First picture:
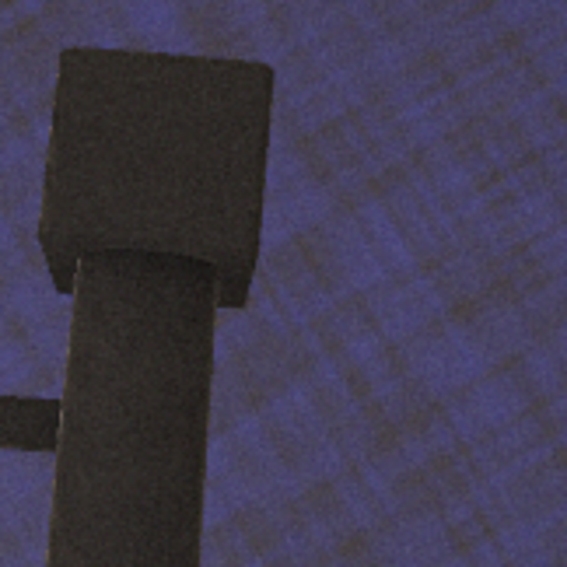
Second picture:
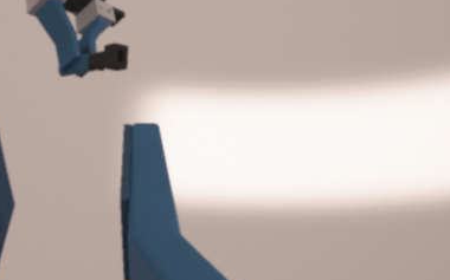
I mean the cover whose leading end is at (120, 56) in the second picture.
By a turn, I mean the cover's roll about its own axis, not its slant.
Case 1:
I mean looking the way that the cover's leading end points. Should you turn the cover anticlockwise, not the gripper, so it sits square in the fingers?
yes
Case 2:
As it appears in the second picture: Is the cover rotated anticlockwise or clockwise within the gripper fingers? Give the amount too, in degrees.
6.6° anticlockwise
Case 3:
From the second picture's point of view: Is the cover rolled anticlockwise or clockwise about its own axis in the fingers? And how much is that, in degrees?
6.6° anticlockwise
